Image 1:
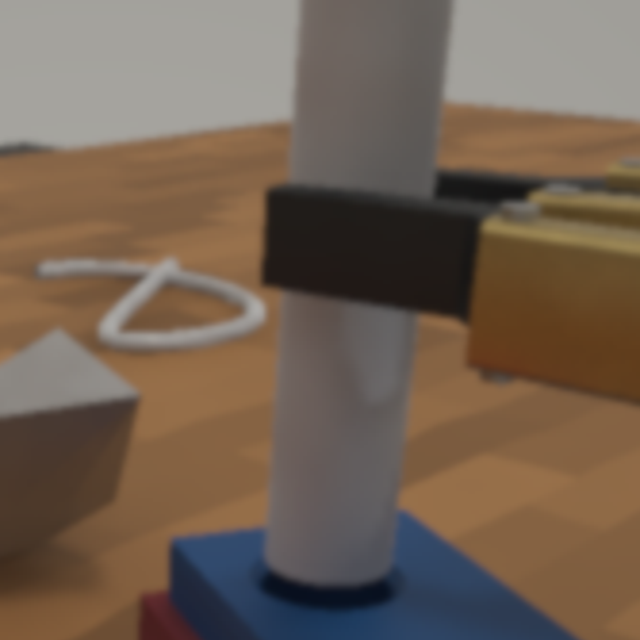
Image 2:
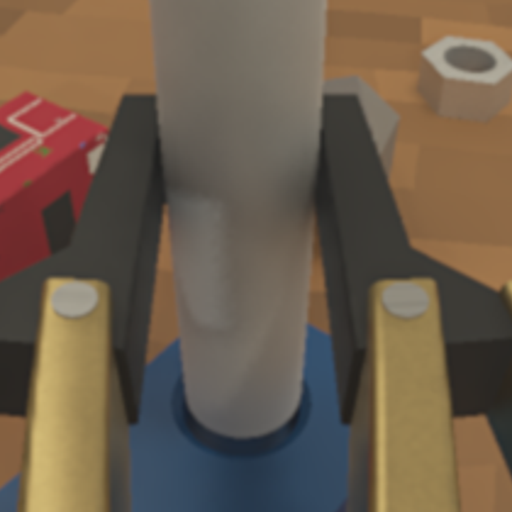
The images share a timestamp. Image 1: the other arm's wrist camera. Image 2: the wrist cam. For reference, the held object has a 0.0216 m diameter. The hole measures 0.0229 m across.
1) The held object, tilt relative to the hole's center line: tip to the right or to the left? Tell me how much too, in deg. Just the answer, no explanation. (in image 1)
0°

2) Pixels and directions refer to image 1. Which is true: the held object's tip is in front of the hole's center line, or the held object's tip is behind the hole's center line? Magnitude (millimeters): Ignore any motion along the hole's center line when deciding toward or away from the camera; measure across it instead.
Behind, 0.5 mm

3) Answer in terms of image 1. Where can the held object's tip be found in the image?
[327, 558]

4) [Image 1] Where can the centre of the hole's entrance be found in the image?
[327, 576]

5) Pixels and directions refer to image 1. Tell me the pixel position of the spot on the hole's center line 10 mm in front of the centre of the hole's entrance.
[331, 522]

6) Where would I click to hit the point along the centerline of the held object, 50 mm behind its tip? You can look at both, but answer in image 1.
[353, 261]

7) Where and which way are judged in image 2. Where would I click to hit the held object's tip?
[243, 389]

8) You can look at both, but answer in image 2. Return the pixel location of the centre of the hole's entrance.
[241, 400]

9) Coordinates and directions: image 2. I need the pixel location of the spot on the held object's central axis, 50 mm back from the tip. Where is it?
[240, 191]

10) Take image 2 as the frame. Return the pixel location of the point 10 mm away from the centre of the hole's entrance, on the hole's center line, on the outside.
[241, 370]

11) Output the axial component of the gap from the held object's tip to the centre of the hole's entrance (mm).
3.2 mm

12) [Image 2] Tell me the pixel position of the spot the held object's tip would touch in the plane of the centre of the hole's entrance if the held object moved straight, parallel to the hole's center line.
[243, 399]

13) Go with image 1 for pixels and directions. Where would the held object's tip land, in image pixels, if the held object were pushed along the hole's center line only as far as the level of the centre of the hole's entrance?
[326, 575]

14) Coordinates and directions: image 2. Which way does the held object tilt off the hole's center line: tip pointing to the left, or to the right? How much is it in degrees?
0°
